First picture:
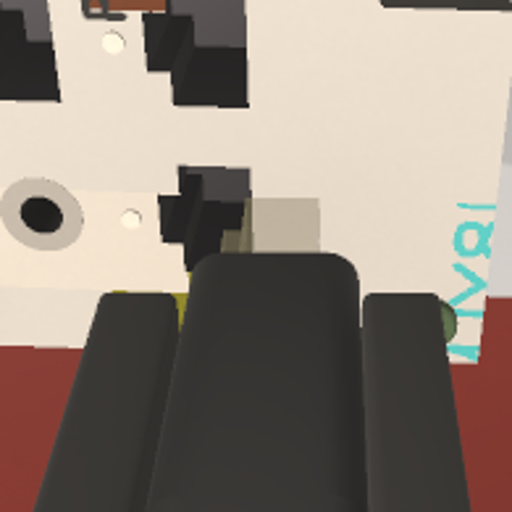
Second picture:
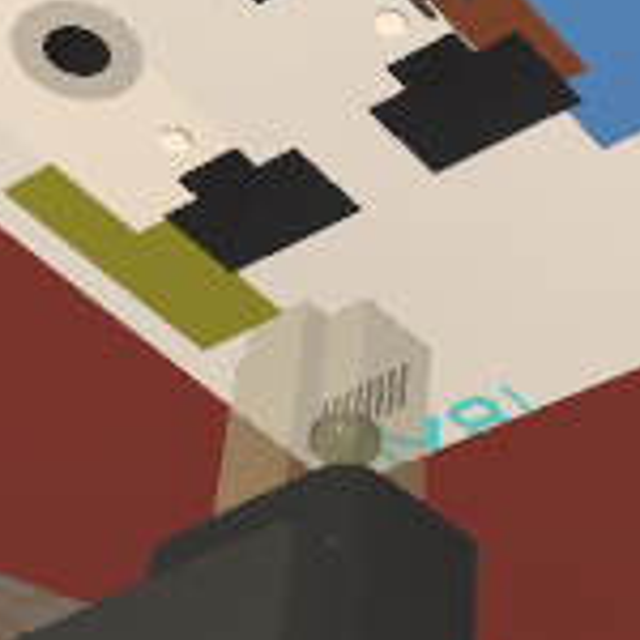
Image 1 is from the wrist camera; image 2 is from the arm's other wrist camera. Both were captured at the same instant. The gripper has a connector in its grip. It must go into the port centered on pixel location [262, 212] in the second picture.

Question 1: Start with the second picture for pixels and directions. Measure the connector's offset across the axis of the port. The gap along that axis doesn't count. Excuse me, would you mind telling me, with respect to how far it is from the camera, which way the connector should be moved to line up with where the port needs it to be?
Nearer the camera
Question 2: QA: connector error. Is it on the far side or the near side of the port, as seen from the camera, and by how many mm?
Far side, 4 mm
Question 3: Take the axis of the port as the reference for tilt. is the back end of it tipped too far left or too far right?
right
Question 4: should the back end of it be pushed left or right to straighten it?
left
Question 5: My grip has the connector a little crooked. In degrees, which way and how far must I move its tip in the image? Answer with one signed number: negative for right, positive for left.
-2.8°
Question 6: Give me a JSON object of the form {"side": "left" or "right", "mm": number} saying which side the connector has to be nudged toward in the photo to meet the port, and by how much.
{"side": "left", "mm": 6}
